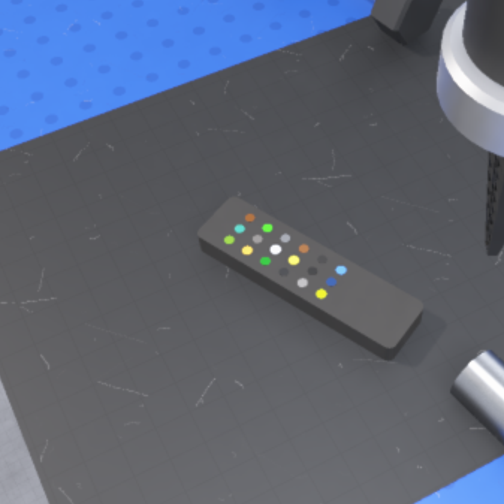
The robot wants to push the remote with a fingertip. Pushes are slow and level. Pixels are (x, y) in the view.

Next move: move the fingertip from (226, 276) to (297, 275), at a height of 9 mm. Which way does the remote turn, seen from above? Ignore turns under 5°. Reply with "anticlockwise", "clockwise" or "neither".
clockwise
